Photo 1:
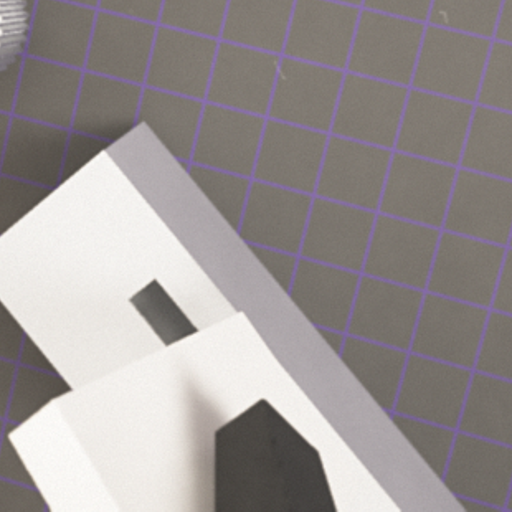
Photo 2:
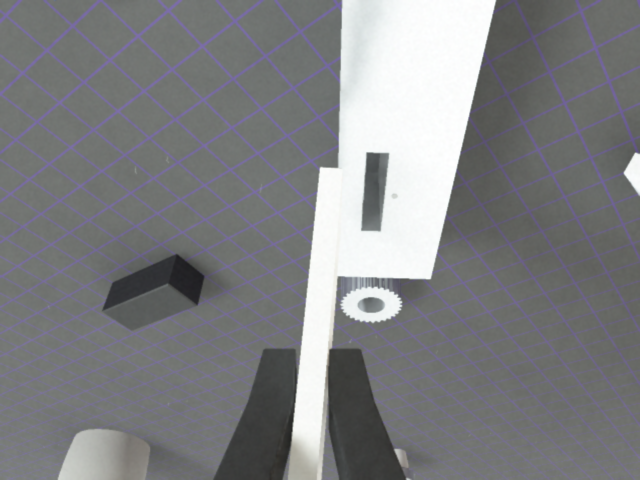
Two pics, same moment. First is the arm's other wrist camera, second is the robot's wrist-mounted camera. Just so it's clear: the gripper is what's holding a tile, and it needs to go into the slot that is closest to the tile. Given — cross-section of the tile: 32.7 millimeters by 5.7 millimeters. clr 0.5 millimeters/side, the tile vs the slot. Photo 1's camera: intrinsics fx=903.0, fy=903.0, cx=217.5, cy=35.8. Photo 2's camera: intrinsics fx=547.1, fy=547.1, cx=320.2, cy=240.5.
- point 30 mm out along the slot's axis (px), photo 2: (376, 269)
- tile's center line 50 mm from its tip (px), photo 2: (315, 378)
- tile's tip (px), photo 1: (286, 403)
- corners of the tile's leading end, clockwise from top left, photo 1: (217, 331), (242, 311), (360, 480), (333, 500)
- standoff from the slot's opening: 0.015 m
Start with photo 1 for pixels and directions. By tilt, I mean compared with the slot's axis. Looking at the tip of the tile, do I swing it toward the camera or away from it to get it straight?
Toward
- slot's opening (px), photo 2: (374, 195)
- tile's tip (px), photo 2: (331, 200)
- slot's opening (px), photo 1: (198, 358)
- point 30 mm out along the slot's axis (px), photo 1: (168, 439)
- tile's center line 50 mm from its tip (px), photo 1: (203, 492)
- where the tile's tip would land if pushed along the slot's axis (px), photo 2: (333, 165)
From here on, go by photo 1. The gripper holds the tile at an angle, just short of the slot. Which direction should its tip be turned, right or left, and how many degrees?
Left, 11 degrees
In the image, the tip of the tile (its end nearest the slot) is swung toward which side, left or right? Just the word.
right
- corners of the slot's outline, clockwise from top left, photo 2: (366, 152), (389, 153), (380, 231), (361, 231)
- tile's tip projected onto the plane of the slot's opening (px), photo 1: (291, 366)
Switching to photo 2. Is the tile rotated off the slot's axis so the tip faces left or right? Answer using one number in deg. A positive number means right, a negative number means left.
3
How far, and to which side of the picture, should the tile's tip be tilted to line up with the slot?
3° to the left
